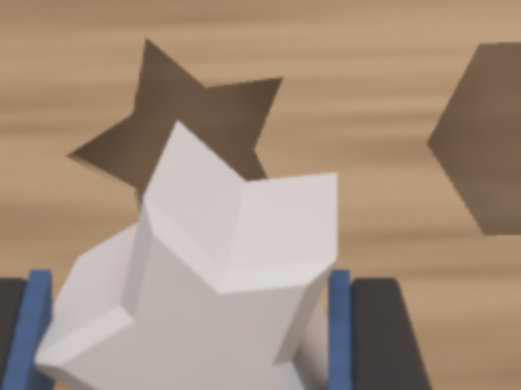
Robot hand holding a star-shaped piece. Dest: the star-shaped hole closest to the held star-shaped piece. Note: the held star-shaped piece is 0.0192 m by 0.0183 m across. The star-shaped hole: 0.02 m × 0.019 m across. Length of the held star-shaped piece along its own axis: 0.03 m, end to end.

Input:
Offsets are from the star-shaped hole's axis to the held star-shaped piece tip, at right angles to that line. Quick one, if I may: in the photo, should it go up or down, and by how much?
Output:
Up, 1.3 mm
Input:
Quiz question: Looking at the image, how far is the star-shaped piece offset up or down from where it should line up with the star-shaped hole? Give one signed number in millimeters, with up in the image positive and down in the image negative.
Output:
-1.3 mm
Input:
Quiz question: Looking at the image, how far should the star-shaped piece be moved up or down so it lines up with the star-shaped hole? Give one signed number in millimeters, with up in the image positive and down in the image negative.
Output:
+1.3 mm
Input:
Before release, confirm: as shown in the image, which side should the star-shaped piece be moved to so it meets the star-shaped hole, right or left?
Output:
Left
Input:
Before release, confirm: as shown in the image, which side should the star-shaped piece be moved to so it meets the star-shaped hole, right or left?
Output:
Left
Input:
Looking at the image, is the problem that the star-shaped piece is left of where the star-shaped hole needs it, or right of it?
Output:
It's right of it.
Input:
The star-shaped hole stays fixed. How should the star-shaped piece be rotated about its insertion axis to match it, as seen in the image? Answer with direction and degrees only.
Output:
counterclockwise 2 degrees
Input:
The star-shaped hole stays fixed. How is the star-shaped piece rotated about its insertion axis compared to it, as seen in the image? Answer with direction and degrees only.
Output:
clockwise 2 degrees
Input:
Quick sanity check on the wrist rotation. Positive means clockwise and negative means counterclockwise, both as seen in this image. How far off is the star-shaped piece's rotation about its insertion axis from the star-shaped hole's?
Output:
2°
